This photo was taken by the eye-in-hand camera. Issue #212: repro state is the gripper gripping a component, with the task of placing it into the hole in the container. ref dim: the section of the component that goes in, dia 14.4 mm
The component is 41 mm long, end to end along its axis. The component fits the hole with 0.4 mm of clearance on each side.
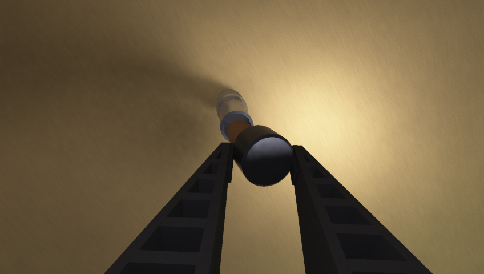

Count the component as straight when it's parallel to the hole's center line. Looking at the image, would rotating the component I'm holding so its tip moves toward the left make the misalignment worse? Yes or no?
Yes
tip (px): [238, 132]
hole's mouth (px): [237, 127]
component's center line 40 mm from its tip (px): [268, 160]
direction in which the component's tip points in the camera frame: [-0.29, -0.27, 0.92]

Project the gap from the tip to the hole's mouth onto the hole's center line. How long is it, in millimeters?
Hard to tell from nearly end-on: roughly 1 to 16 mm. A look from the side would help.
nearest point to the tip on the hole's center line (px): [238, 132]
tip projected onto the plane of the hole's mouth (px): [237, 126]
